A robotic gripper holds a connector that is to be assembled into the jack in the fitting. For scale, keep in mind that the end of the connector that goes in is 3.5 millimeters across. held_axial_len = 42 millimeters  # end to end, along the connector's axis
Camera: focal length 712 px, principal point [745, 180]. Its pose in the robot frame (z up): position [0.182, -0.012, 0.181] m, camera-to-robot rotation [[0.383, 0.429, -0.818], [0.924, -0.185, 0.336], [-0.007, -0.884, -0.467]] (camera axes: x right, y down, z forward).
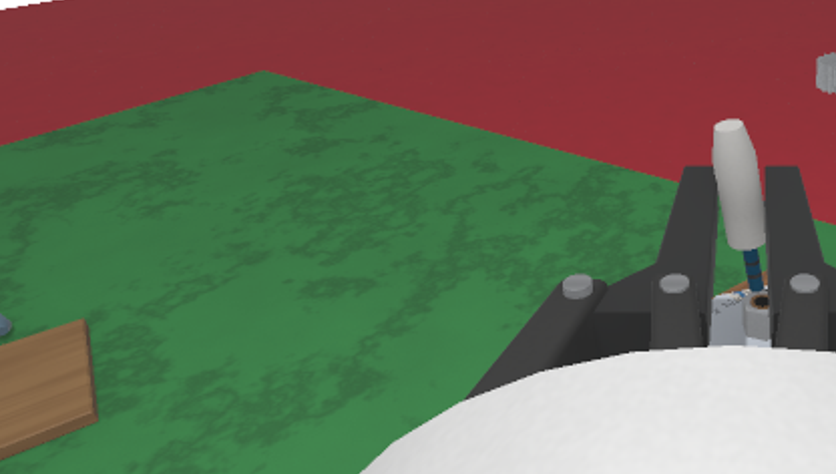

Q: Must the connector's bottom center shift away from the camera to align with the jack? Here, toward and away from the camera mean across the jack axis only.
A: Yes
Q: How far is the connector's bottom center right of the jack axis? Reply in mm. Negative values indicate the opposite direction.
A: -1.3
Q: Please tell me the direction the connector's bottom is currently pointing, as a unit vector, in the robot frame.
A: [0.05, 0.13, -0.99]
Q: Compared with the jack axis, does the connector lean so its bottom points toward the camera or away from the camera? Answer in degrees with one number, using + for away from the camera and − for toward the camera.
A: 0
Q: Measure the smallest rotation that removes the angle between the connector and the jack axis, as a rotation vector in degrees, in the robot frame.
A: [-7, 3, 0]
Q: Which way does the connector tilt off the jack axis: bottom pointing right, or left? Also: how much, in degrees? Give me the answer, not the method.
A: Right, 8°
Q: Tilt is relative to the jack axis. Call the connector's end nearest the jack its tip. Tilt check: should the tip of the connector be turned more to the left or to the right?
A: left
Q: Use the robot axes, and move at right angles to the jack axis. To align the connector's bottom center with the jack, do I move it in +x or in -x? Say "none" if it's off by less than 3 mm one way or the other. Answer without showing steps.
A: none
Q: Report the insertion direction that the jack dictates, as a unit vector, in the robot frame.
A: [0.00, 0.00, -1.00]
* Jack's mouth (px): [762, 301]
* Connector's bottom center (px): [756, 289]
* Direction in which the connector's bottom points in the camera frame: [0.15, 0.87, 0.47]
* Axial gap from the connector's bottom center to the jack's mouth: 4.7 mm
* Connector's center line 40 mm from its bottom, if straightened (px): [756, 129]
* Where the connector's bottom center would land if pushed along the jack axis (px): [756, 305]
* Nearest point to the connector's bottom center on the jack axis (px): [762, 285]
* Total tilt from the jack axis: 8°
